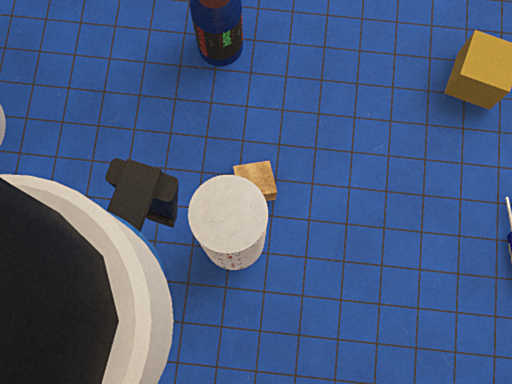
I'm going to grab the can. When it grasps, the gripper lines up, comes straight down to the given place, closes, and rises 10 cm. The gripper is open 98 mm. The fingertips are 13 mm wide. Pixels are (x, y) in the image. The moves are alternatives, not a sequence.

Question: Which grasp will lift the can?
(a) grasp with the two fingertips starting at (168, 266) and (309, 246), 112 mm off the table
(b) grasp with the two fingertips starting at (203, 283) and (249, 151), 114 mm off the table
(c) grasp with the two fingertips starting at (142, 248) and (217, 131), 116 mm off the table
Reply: (b)

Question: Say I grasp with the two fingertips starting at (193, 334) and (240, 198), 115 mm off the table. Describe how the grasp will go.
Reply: A finger hits the can on the way in.

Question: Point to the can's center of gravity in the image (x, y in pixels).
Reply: (231, 228)

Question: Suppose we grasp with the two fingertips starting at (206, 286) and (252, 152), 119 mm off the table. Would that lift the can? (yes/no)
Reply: yes

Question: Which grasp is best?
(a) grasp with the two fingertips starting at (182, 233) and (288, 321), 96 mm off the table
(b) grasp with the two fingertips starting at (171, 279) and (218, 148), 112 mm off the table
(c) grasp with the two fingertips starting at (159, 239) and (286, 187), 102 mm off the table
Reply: (c)

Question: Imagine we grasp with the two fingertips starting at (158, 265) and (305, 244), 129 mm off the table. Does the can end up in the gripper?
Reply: No.
